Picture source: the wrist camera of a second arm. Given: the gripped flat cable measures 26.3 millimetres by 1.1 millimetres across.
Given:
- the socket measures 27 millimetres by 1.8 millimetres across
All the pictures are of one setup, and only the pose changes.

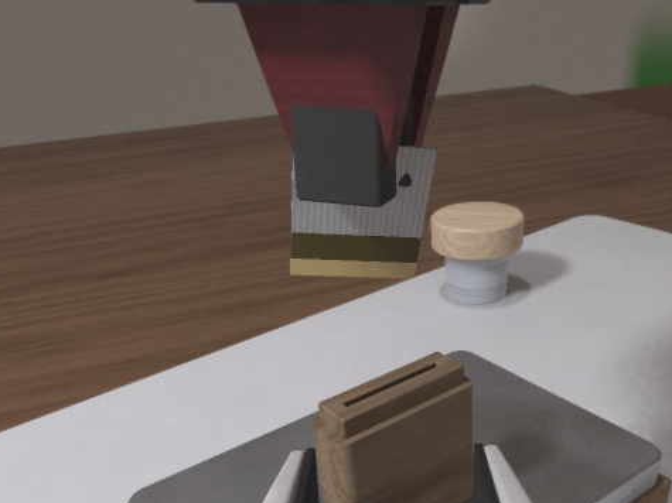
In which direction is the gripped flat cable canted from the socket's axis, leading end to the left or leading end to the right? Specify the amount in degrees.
10° left
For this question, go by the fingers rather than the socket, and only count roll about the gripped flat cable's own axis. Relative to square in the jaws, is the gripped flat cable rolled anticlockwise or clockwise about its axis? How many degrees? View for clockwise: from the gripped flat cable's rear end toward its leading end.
29° anticlockwise
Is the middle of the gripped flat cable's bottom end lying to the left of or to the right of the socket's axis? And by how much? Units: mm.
6.8 mm left
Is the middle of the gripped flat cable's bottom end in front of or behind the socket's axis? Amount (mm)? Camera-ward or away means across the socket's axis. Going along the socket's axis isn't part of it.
2.6 mm behind
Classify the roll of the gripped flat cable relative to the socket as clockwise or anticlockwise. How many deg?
29° clockwise
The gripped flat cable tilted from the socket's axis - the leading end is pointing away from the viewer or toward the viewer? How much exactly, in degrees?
14° away

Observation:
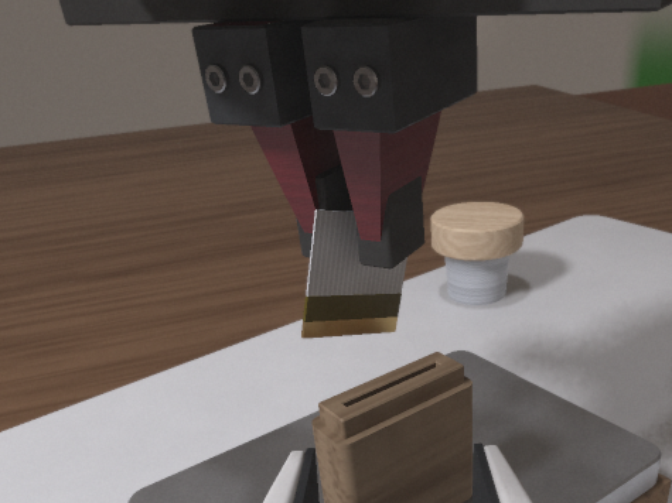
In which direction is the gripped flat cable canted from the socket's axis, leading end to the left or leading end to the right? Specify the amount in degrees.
13° left
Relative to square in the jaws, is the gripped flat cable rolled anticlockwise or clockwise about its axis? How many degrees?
25° clockwise
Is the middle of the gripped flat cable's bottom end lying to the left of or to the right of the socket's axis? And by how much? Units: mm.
9.0 mm left
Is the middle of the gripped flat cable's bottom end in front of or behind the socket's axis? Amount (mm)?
14.4 mm behind
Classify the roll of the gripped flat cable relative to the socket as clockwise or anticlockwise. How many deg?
3° clockwise
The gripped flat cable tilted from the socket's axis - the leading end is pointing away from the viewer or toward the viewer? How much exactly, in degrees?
7° toward

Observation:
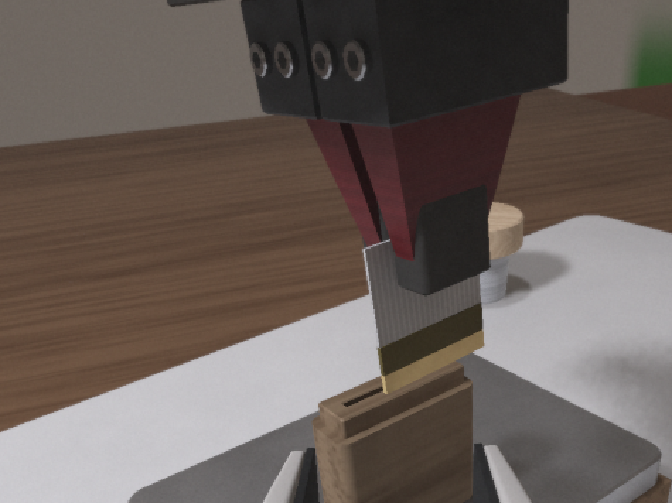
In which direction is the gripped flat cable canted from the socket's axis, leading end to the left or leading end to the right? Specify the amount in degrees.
3° right
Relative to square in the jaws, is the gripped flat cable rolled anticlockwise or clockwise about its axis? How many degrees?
0°
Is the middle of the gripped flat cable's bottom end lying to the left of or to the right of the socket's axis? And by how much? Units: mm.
9.4 mm right
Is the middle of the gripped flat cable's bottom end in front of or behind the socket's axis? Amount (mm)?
14.2 mm in front
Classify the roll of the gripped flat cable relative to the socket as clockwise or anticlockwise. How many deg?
1° anticlockwise
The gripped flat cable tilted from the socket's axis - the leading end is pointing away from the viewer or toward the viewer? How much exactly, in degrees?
1° toward

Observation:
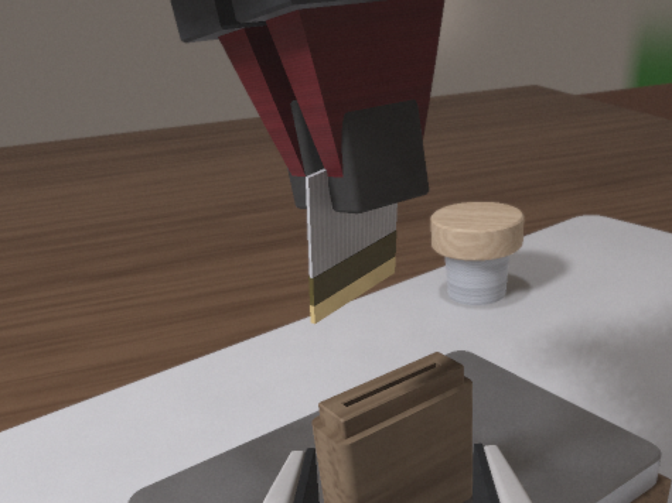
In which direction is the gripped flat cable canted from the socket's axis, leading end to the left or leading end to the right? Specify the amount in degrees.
6° left
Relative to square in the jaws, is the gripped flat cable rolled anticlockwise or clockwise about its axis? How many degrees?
16° anticlockwise
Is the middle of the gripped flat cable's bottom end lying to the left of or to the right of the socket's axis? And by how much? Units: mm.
6.6 mm left
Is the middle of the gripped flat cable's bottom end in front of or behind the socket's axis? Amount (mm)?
3.7 mm in front
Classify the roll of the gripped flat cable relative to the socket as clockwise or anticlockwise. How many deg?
16° anticlockwise
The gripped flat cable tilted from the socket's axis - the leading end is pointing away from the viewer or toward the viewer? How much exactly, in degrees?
8° away
